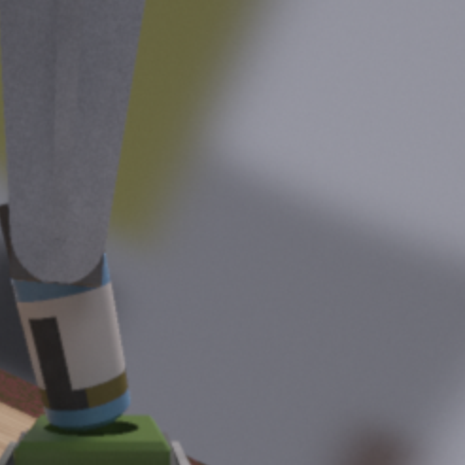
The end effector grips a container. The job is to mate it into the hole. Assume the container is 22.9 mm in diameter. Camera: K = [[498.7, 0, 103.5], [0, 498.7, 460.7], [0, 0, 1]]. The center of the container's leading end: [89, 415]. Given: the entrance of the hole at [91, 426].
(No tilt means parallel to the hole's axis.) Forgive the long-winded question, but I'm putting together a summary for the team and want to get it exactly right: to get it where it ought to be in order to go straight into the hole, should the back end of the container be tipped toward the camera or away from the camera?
Away
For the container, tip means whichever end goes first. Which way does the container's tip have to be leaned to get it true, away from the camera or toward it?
Toward
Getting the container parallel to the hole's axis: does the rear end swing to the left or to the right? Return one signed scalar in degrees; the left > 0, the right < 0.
-11
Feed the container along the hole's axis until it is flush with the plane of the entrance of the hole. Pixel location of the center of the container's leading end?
[89, 425]
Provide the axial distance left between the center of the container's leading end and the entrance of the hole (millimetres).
3
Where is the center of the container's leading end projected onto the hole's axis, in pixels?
[91, 416]
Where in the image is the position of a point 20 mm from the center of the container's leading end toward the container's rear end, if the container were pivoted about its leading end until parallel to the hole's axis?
[89, 339]
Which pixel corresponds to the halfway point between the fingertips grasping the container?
[56, 288]
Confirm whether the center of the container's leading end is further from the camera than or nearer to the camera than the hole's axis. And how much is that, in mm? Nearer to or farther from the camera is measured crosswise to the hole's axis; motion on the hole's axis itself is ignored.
Can't tell exactly from this view: probably between 6 mm nearer and 6 mm further. A closer look or another angle would help.
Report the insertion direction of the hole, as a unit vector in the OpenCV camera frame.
[0.00, 0.97, 0.25]
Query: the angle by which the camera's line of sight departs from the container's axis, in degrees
69
